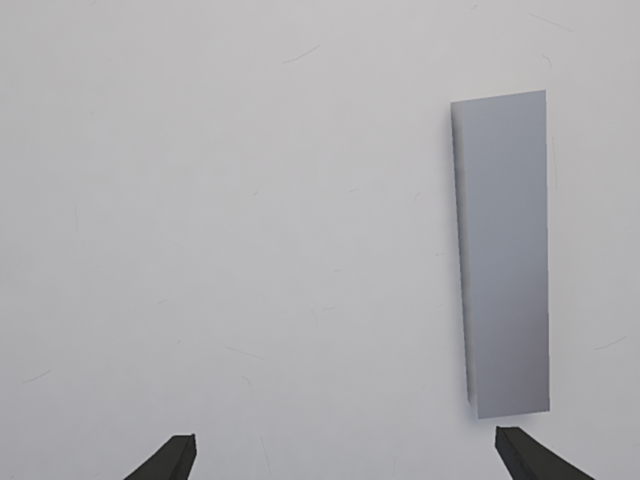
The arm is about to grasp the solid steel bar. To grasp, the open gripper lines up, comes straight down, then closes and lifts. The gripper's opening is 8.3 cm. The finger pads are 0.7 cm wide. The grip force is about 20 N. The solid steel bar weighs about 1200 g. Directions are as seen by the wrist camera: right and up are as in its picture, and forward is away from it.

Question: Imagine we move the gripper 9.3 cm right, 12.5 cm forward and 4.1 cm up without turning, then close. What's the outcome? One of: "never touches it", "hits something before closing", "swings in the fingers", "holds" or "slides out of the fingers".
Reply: holds

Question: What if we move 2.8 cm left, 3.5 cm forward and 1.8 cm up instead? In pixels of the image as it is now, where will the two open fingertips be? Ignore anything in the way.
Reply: (141, 351) and (377, 345)

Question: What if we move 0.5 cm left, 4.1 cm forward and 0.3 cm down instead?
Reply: (213, 403) and (440, 397)

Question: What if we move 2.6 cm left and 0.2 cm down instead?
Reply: (103, 450) and (401, 443)
